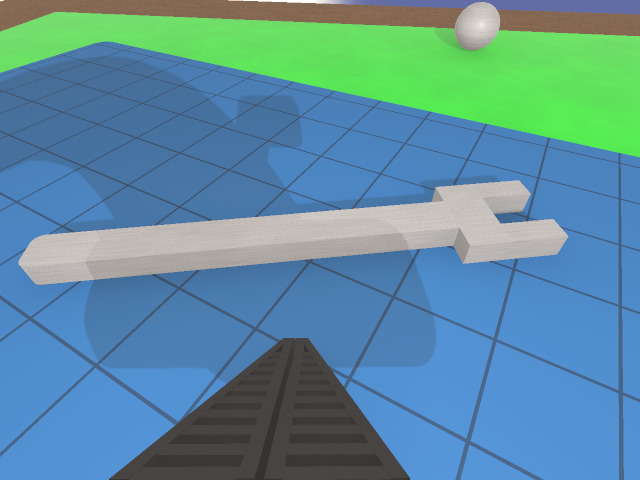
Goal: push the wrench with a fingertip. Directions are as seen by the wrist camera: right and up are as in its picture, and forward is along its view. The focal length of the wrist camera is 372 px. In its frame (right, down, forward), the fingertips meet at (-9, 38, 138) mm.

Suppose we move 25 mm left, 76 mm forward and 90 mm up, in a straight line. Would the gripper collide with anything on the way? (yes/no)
yes

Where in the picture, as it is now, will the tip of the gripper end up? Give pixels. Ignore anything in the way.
(260, 150)

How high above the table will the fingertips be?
17 mm

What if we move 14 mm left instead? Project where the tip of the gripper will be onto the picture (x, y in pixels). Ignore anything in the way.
(258, 343)

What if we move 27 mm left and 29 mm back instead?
(197, 371)

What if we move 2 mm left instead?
(289, 343)
